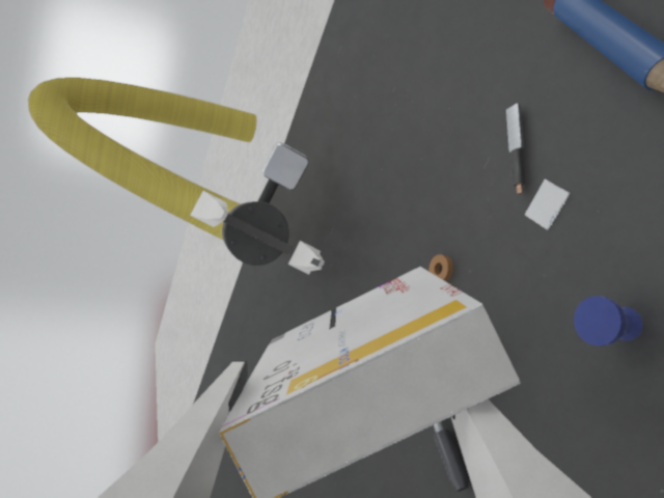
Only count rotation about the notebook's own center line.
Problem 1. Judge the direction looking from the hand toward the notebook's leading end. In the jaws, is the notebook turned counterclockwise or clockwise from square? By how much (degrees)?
counterclockwise, 26°
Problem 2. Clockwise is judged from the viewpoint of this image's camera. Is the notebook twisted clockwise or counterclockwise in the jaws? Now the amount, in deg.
counterclockwise, 26°
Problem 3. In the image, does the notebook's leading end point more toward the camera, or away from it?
away
